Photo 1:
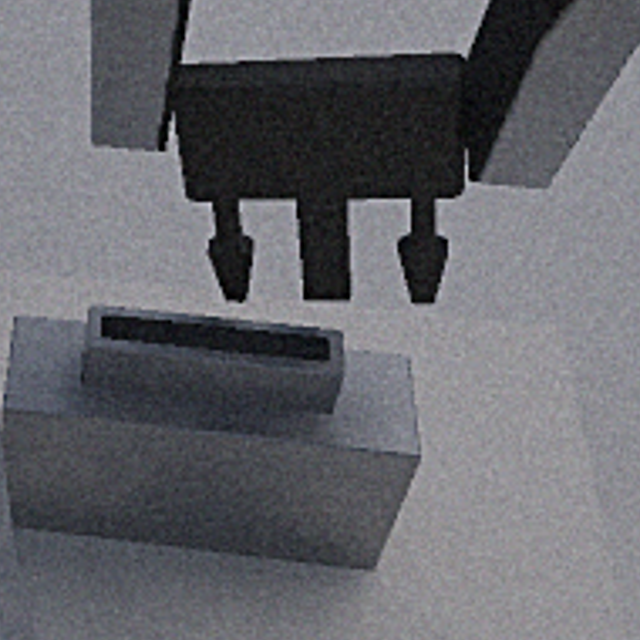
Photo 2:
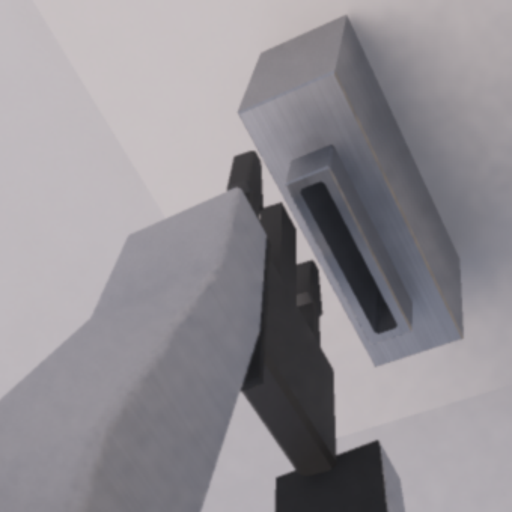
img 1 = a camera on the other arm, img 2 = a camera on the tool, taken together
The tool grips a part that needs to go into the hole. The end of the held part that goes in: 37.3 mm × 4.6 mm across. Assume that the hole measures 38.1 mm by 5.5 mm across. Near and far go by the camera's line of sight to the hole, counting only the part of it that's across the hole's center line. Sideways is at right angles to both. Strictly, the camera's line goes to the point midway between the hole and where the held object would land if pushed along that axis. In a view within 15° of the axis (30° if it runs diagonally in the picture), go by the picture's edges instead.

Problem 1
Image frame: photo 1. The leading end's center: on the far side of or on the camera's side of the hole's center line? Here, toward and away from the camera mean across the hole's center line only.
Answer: far side
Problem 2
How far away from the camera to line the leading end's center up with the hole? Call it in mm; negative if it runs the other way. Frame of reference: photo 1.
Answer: -11
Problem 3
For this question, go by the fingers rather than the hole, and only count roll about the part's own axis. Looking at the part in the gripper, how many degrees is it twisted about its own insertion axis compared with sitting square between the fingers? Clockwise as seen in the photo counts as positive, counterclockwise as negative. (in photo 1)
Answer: 4°
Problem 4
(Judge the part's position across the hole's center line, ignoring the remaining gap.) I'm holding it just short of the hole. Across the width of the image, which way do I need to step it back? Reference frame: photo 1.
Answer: To the left.
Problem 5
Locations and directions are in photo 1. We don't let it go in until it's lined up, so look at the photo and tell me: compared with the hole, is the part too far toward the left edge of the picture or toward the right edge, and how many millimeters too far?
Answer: Toward the right edge, 16 mm
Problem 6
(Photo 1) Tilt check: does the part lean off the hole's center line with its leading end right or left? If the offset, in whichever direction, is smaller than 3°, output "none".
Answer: right
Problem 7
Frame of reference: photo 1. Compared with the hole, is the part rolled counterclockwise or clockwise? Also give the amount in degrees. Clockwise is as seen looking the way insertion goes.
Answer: clockwise, 5°
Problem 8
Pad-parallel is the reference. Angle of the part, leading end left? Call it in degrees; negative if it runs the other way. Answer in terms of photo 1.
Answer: -13
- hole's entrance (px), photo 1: (214, 337)
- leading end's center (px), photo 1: (328, 292)
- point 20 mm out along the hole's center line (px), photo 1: (232, 256)
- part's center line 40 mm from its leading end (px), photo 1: (316, 112)
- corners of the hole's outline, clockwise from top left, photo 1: (101, 313), (329, 337), (331, 362), (99, 338)
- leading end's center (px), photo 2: (278, 217)
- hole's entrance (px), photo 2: (350, 261)
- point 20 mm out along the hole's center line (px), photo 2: (344, 314)
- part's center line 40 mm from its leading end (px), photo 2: (275, 370)
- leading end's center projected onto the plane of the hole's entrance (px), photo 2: (281, 202)
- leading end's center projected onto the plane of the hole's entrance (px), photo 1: (320, 316)
